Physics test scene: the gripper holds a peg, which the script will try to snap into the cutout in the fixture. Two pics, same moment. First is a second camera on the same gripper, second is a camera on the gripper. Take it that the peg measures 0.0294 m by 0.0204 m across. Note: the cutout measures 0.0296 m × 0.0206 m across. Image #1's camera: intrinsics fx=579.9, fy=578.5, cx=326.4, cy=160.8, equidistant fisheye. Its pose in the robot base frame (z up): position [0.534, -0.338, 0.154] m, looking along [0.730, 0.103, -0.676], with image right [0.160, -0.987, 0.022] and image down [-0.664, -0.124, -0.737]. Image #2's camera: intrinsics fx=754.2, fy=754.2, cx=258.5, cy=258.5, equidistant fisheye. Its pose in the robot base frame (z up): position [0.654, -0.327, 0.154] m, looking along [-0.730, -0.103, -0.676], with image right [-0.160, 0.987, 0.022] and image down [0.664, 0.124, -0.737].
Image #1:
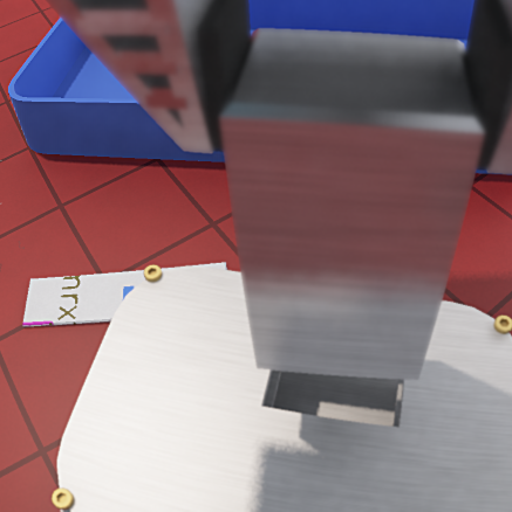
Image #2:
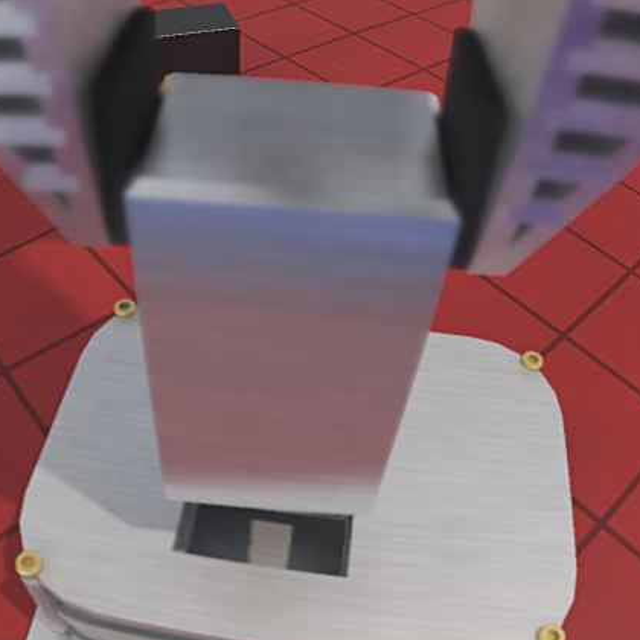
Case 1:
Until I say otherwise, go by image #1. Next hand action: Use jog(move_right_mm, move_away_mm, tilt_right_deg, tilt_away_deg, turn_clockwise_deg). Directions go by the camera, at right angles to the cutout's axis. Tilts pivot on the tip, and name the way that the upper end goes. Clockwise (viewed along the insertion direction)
jog(0.0, 0.1, 1, -2, 5)
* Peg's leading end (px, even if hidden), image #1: x=340, y=332
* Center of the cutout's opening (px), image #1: x=337, y=375
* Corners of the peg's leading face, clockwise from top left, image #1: x=277, y=290, x=410, y=299, x=410, y=376, x=264, y=366
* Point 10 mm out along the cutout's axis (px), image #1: x=338, y=354
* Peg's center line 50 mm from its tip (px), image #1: x=352, y=122
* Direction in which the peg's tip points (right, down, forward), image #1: [-0.01, 0.76, 0.65]
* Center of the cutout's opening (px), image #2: x=268, y=512
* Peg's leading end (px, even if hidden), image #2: x=272, y=452
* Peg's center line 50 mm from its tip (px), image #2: x=293, y=198
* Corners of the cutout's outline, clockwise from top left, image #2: x=196, y=451, x=358, y=474, x=347, y=577, x=171, y=551
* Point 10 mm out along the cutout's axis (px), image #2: x=270, y=484
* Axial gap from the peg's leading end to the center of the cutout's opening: 19.4 mm
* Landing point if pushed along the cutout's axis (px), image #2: x=268, y=512
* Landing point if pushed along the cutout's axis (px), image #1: x=337, y=376
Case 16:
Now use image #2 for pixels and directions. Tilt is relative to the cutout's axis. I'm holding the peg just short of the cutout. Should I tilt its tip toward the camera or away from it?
Toward the camera.
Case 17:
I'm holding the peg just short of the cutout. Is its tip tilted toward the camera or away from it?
Away from the camera.
